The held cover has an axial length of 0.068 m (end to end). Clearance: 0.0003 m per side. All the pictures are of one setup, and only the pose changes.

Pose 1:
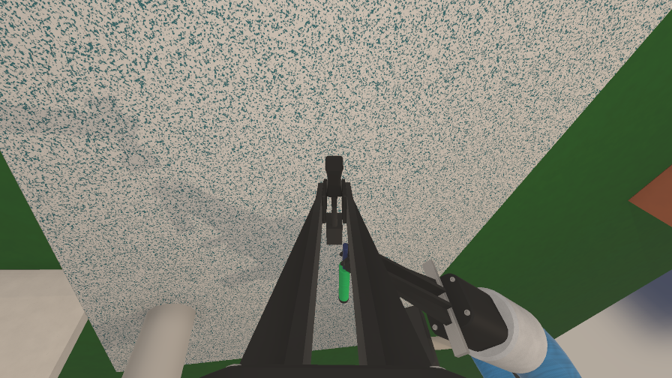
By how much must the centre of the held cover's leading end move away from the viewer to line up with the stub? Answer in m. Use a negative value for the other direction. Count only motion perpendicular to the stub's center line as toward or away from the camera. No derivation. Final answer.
+0.0017
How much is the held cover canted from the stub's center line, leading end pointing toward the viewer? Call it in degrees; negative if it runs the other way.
-4.0
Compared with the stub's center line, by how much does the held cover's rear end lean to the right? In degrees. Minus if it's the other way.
+0.2
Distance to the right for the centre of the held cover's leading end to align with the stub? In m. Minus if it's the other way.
+0.0086
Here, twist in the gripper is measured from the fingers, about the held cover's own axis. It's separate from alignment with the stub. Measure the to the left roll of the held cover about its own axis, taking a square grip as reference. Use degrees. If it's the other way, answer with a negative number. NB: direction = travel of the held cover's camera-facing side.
0.0
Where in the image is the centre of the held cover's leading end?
[334, 237]
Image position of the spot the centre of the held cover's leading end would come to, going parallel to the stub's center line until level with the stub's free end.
[334, 247]
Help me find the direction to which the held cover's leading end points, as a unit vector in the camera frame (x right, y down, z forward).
[0.02, 0.74, 0.67]

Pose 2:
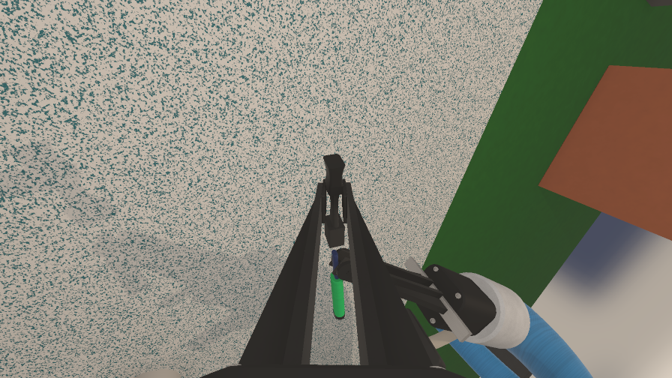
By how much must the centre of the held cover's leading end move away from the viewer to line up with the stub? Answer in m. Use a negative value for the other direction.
-0.0019
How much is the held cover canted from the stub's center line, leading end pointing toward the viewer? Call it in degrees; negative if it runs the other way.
-7.9
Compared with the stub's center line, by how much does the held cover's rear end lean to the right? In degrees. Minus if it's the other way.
+2.6
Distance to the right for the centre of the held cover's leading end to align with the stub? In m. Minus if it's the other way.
-0.0004
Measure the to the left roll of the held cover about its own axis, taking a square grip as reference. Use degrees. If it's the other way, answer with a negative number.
-16.1
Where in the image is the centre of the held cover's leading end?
[334, 239]
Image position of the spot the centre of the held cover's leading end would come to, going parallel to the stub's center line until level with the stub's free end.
[335, 250]
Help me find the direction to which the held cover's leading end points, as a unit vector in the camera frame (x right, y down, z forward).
[0.02, 0.78, 0.62]

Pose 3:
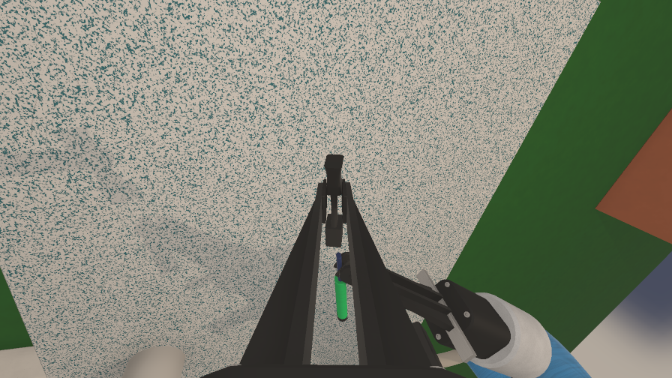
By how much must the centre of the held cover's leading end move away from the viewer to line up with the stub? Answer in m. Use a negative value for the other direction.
+0.0032
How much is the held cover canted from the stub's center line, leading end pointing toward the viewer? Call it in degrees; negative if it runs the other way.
-9.2
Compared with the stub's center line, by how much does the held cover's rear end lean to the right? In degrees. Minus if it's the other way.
+2.4
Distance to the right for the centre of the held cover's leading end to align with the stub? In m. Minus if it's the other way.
+0.0026
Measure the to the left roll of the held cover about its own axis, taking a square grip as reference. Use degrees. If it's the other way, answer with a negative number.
+6.5
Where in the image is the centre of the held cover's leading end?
[334, 239]
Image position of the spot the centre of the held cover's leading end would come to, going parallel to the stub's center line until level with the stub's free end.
[335, 258]
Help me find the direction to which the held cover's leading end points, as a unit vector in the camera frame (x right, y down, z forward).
[0.02, 0.78, 0.62]

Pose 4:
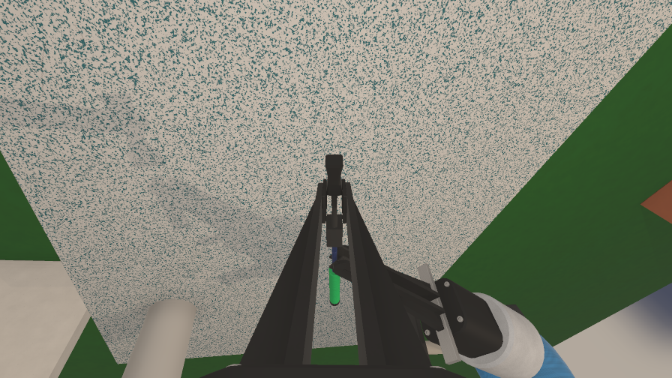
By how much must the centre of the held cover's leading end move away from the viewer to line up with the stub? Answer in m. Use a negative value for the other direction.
0.0000
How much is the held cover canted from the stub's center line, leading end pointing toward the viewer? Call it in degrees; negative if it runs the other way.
0.0
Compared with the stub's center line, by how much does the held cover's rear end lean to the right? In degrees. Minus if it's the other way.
0.0
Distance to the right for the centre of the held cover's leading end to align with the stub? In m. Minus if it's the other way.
0.0000
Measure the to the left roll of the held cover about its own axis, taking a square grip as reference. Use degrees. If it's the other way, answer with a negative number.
0.0
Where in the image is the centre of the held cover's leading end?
[334, 239]
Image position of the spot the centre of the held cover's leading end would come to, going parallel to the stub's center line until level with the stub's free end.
[334, 249]
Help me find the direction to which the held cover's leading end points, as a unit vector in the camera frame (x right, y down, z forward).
[0.02, 0.78, 0.62]

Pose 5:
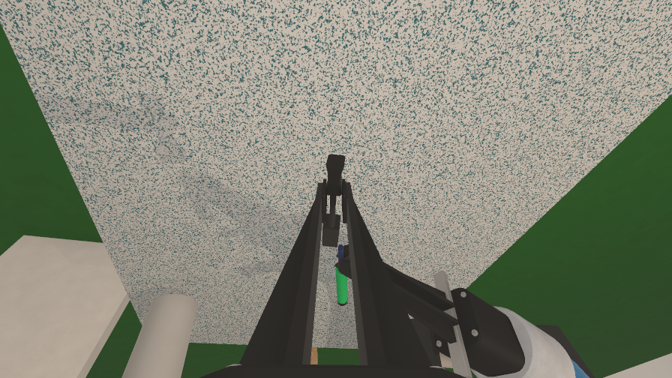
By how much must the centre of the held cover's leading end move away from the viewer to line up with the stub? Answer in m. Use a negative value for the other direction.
-0.0013
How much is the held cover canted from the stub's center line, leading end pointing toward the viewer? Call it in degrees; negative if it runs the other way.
-0.9
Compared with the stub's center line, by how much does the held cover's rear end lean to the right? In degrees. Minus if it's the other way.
+5.2
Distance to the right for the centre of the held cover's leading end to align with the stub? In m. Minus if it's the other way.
+0.0069
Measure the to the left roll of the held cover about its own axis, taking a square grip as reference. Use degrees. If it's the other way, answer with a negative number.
+6.1
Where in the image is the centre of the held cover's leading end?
[330, 239]
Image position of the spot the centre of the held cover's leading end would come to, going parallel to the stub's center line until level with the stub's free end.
[331, 246]
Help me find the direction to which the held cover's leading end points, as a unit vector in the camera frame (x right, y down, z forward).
[-0.04, 0.78, 0.63]

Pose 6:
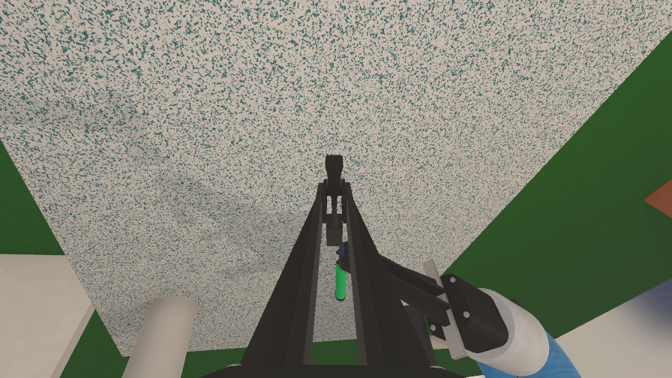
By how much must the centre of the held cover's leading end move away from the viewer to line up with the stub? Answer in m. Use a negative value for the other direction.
+0.0004
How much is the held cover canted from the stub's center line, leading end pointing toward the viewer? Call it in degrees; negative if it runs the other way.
0.0
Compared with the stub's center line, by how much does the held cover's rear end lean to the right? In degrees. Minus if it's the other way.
0.0
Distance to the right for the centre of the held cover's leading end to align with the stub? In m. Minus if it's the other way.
+0.0055
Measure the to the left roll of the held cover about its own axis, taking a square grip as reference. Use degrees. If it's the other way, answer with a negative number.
0.0
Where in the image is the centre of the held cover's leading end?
[334, 238]
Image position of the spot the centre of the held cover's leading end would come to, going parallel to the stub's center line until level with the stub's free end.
[334, 245]
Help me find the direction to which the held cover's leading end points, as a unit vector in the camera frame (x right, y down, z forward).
[0.02, 0.77, 0.64]

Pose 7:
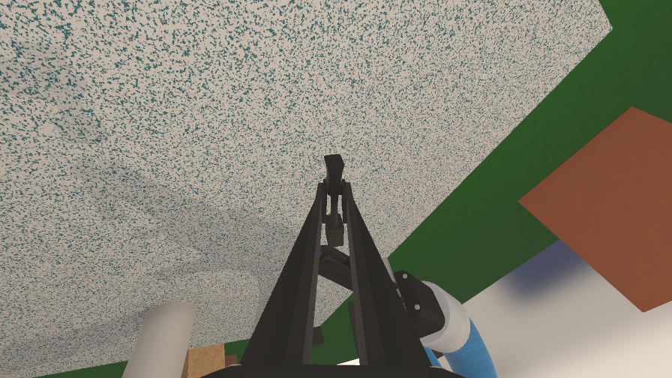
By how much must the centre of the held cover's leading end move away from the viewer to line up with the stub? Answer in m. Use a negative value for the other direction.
-0.0034
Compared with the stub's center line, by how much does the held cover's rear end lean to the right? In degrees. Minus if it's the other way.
-12.0
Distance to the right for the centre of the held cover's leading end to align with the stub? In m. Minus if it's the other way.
-0.0088
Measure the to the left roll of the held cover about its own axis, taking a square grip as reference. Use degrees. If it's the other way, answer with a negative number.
-10.5
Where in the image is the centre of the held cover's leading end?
[334, 239]
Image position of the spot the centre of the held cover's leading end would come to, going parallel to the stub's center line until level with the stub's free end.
[331, 249]
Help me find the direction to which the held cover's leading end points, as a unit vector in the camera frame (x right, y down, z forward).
[0.02, 0.78, 0.62]

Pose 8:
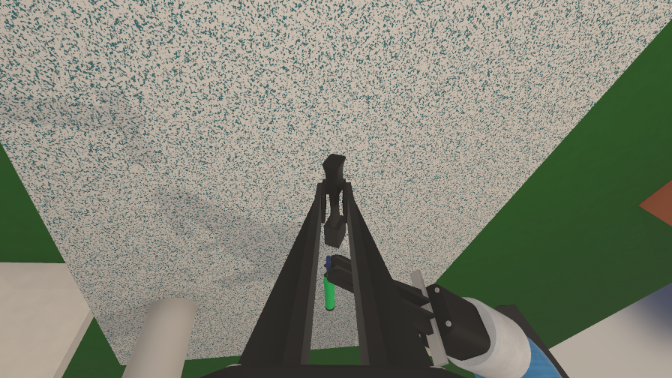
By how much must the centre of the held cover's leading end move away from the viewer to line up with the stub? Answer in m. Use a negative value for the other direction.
+0.0032
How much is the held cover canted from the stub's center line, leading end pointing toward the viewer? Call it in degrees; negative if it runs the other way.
0.0
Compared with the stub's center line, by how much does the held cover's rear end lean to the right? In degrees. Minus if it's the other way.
-0.4
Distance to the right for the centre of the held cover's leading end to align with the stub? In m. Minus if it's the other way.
-0.0055
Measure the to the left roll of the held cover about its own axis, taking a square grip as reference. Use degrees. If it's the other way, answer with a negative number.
+22.2
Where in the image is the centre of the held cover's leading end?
[335, 239]
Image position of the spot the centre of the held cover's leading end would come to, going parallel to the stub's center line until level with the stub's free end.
[335, 261]
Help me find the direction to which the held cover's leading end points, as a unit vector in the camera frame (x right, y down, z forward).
[0.02, 0.78, 0.62]
